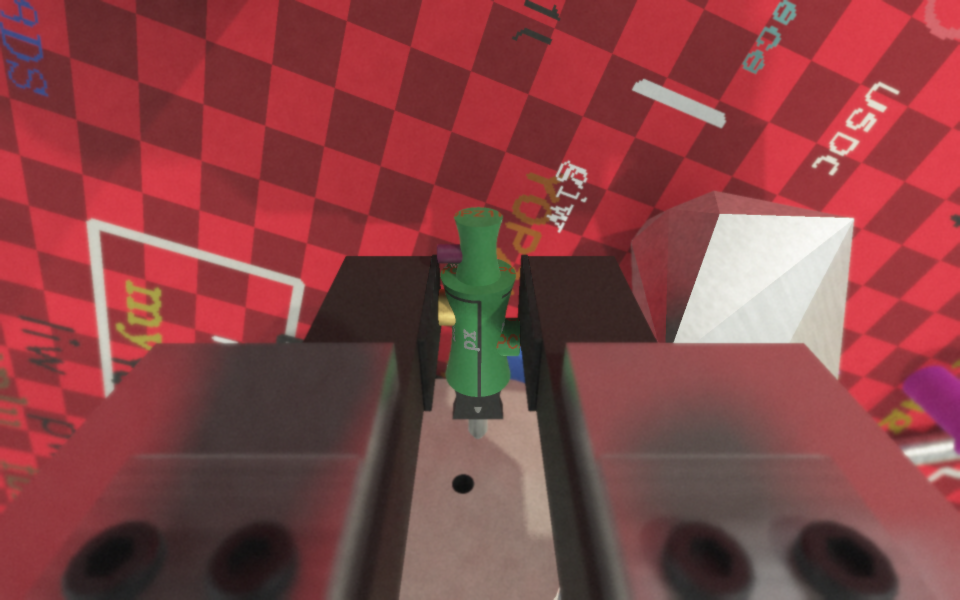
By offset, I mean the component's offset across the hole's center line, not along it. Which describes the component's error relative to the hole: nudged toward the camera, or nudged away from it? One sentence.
It's nudged away from the camera.
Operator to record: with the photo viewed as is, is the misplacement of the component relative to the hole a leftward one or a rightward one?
Rightward
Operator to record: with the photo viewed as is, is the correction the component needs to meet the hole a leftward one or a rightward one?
Leftward
